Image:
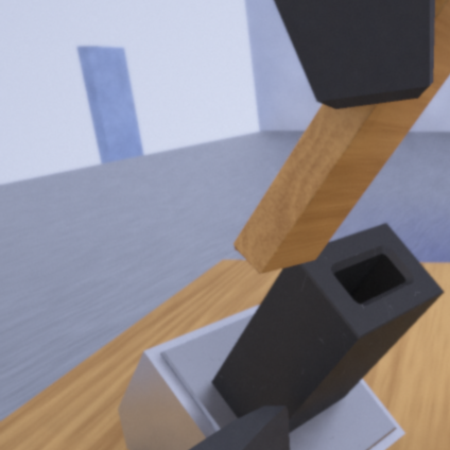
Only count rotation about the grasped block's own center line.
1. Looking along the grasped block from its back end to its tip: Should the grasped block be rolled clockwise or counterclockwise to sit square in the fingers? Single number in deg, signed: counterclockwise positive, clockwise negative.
+20.9
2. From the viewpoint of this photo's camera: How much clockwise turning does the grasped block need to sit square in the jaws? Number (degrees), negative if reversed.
-20.9
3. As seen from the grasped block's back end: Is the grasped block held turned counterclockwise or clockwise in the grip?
Clockwise
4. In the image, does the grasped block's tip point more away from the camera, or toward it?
Away
